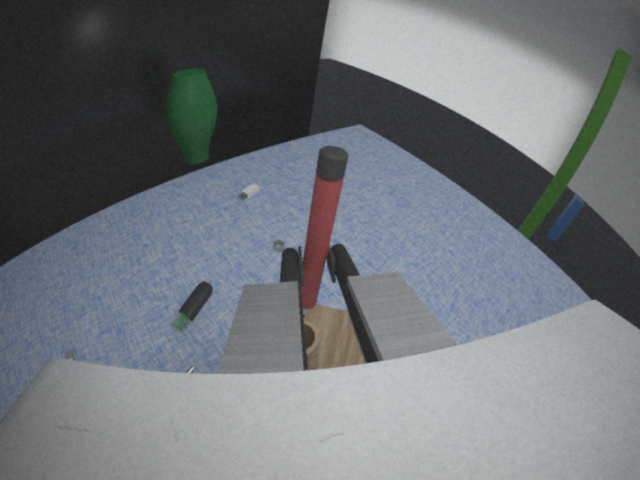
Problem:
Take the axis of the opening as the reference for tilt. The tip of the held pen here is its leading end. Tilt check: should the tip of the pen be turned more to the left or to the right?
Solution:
right
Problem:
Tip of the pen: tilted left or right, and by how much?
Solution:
Left by 7°
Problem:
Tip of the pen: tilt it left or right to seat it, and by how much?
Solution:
Right by 7°
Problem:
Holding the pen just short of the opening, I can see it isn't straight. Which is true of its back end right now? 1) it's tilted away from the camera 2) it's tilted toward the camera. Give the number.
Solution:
1
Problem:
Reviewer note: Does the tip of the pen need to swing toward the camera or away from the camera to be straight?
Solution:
The tip needs to swing 3° away from the camera.
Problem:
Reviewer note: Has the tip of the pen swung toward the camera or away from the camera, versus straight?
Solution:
The tip has swung 3° toward the camera.
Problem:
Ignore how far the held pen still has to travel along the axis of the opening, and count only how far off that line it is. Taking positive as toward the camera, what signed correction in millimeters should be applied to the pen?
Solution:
+10 mm
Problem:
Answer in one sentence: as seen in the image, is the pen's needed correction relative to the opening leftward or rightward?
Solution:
Its needed correction is leftward.
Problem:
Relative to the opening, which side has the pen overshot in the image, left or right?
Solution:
Right
